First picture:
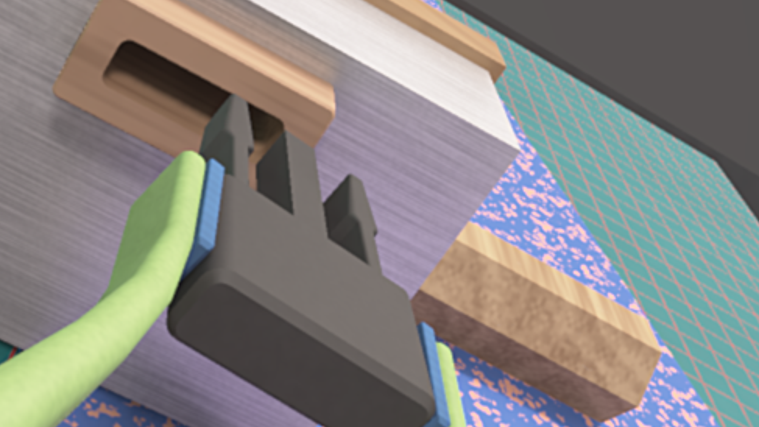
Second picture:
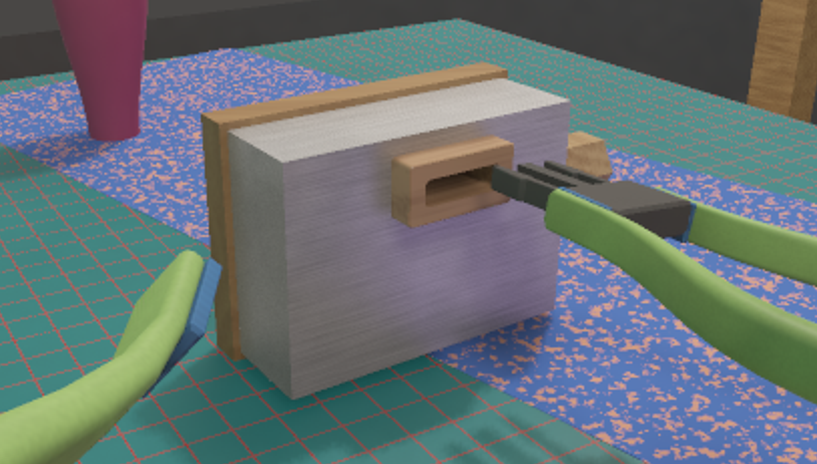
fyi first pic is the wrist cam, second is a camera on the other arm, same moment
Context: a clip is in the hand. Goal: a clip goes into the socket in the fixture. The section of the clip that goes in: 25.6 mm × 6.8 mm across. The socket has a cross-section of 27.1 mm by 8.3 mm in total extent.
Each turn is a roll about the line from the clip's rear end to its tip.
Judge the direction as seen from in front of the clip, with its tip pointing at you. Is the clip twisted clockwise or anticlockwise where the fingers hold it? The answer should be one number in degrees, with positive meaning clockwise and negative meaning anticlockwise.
3
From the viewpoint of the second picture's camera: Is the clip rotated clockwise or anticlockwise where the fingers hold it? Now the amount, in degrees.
3 deg anticlockwise
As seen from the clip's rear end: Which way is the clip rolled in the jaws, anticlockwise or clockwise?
Anticlockwise
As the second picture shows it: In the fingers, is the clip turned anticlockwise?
Yes
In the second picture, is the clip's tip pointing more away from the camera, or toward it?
Away
